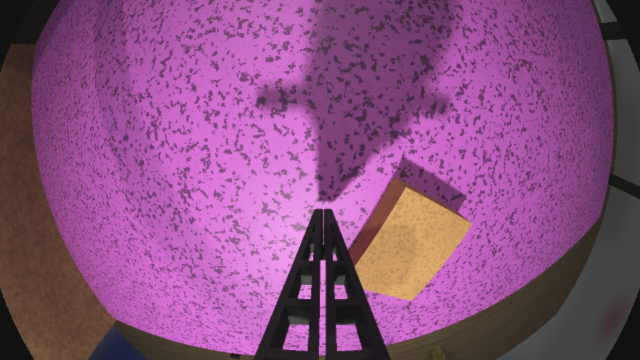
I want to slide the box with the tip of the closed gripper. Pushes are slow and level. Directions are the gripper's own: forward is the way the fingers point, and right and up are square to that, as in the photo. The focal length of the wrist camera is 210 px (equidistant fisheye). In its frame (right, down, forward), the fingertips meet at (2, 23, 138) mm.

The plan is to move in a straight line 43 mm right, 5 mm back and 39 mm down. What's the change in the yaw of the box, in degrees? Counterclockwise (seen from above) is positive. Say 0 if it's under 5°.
21

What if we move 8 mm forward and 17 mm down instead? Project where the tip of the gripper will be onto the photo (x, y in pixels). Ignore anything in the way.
(323, 227)

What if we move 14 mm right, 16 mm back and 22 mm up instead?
(349, 198)

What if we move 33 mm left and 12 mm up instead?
(272, 199)

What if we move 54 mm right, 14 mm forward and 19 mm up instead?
(398, 179)
